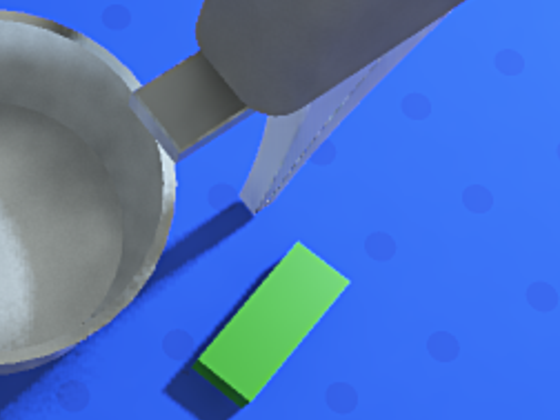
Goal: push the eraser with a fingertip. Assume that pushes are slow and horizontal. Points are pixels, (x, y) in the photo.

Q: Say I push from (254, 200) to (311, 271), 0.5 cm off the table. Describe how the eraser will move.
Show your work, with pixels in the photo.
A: In the photo, it goes mostly down.
The center of mass is at (270, 324).
The push's line passes right of the center of mass.
Pushing down, right of the center of mass, turns it clockwise.
Answer: It slides, and turns clockwise by about 20° (seen from above).
